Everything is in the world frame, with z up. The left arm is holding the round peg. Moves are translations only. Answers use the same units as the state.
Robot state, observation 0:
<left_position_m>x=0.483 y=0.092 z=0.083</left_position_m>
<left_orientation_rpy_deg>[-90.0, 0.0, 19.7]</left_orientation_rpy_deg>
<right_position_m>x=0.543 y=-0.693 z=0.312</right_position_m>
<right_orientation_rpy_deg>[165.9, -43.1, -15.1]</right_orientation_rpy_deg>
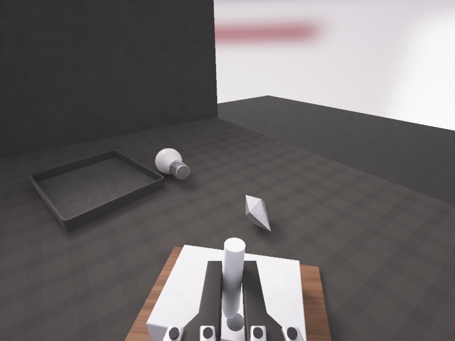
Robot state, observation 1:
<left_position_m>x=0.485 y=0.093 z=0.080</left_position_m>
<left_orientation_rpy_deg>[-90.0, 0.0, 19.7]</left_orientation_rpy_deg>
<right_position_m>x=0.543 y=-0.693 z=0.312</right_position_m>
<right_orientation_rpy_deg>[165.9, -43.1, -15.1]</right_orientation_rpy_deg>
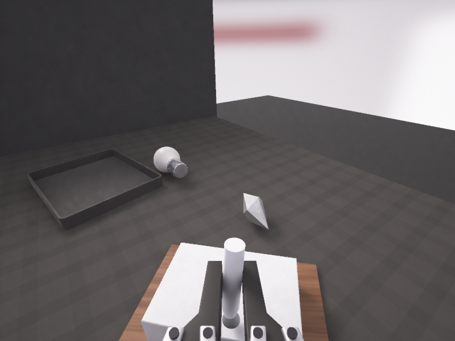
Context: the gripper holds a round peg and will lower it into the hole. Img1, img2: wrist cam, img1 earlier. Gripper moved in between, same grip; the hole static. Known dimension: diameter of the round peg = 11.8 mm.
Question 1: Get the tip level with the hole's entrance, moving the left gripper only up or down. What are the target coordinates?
x=0.485 y=0.093 z=0.073
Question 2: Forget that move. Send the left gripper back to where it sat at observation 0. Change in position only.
x=-0.002 y=-0.001 z=0.003
